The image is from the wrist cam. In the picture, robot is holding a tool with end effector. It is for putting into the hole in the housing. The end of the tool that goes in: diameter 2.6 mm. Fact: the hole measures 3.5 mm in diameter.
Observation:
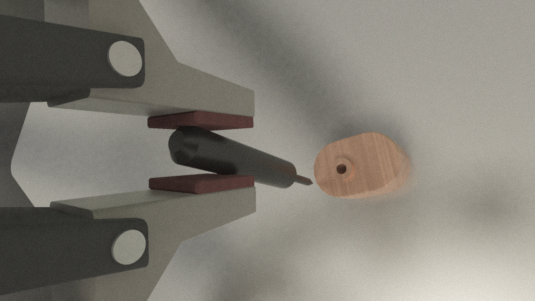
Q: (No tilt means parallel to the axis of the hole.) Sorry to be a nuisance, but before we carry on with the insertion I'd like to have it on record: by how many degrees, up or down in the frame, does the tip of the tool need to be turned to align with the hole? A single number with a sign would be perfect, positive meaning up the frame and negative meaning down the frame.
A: +4°

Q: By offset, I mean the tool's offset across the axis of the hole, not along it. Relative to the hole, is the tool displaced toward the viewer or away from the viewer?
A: Away from the viewer

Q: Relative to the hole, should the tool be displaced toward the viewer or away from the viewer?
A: Toward the viewer

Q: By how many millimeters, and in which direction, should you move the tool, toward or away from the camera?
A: 9 mm toward the camera

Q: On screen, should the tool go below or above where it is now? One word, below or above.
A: above
